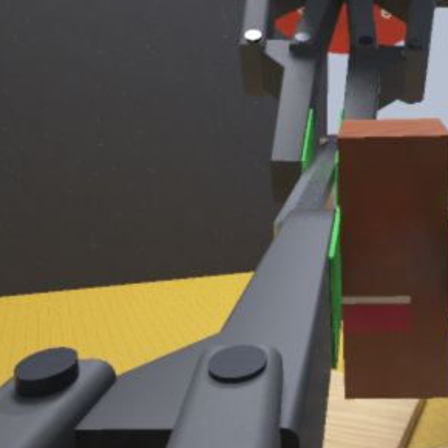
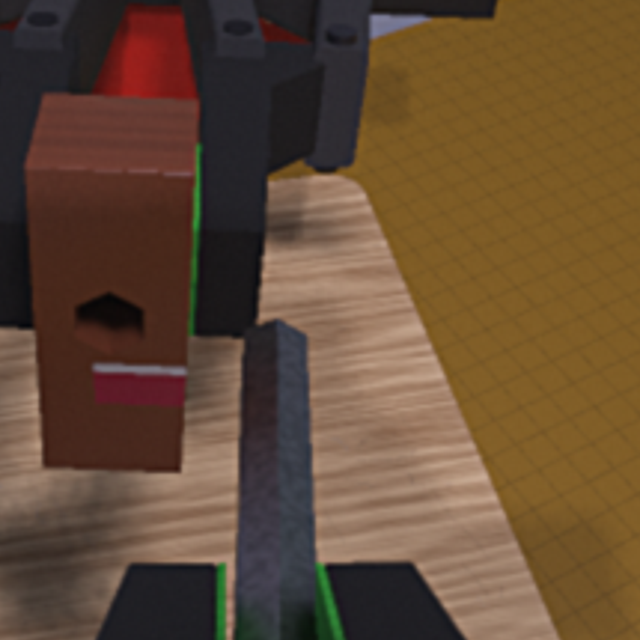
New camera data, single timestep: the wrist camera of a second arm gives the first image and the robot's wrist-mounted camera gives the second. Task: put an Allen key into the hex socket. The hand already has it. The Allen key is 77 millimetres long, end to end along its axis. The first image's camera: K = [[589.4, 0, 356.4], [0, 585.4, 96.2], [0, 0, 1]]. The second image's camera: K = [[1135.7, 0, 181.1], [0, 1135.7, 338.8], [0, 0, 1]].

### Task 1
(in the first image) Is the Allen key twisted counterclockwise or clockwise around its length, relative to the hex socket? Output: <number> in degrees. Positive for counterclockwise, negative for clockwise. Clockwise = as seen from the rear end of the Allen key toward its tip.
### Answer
-1
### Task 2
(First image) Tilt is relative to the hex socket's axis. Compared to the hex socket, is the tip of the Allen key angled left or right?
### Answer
Left.
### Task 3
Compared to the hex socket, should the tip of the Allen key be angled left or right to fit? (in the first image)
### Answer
Right.
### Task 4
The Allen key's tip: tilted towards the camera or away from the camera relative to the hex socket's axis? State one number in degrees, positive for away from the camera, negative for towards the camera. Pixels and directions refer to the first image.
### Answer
0
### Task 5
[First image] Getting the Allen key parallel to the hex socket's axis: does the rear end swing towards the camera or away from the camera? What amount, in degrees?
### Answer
0°
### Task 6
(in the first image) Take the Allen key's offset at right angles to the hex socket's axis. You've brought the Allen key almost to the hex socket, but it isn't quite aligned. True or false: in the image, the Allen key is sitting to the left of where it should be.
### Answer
True
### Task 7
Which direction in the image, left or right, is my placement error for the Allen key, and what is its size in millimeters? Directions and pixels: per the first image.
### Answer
Left, 17.6 mm
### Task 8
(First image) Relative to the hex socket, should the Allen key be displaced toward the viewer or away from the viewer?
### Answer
Toward the viewer
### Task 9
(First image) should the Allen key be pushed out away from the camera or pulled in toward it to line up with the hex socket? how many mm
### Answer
pulled in toward the camera, 4.3 mm
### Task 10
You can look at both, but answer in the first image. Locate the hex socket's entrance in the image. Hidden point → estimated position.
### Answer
[393, 224]
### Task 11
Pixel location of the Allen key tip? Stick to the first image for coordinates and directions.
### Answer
[292, 234]
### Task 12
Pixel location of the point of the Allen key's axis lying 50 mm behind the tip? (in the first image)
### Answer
[324, 167]
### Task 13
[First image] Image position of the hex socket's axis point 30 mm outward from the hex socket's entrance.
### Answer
[388, 180]
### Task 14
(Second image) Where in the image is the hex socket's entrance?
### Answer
[109, 323]
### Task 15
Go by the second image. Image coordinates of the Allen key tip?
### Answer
[273, 343]
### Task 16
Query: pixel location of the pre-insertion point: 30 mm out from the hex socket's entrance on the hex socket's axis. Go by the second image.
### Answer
[84, 531]
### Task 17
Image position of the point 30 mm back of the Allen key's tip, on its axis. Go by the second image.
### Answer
[274, 553]
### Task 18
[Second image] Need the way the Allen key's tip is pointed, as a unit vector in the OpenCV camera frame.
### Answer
[0.06, -0.62, 0.78]
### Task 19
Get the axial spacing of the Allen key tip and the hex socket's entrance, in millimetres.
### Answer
0.3 mm
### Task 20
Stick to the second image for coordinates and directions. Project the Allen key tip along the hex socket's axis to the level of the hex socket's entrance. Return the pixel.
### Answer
[273, 342]
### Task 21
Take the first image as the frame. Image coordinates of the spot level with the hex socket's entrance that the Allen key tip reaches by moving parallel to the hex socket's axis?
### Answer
[292, 234]
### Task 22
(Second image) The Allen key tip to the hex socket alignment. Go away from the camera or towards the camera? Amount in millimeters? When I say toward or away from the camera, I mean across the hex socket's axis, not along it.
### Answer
towards, 2.0 mm
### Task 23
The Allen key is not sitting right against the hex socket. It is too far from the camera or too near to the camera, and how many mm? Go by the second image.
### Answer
Too far from the camera, by 2.0 mm.
